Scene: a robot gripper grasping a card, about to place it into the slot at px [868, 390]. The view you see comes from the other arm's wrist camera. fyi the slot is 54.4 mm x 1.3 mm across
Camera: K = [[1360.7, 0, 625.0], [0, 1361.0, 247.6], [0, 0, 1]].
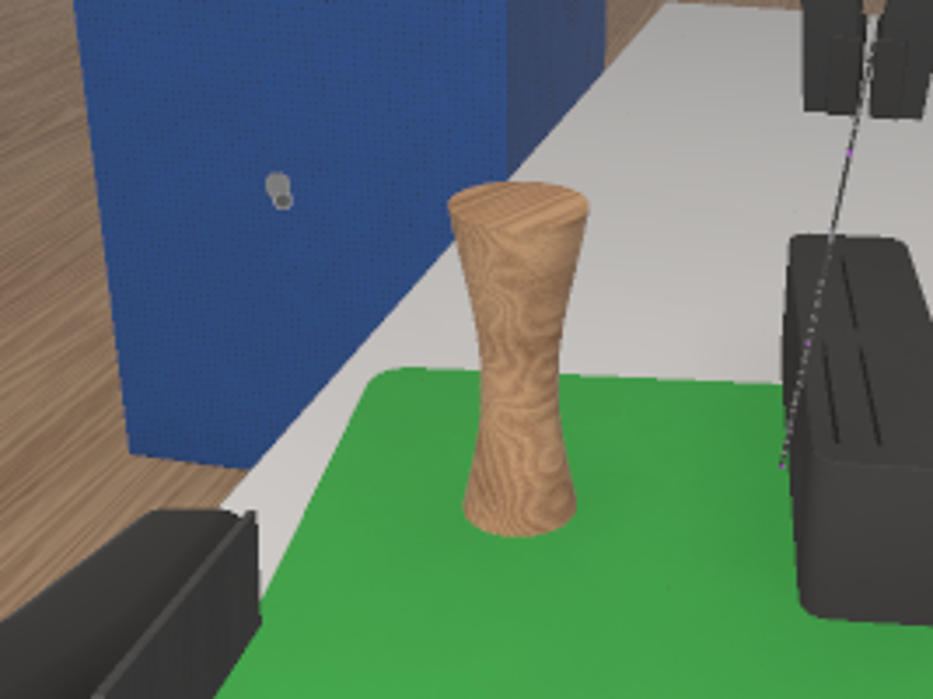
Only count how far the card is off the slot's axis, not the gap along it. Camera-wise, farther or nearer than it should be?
Nearer

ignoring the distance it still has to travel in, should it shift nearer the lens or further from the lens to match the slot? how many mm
further from the lens, 39.8 mm

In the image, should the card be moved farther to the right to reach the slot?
Yes

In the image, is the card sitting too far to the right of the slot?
No

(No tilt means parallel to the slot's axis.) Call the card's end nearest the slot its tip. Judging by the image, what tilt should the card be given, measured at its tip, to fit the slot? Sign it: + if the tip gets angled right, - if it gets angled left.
7°

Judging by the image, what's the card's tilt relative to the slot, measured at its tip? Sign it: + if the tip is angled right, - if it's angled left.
-7°

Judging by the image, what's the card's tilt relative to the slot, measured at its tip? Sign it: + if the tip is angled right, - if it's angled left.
-7°

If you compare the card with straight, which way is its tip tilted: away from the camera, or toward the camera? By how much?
Toward the camera, 15 degrees
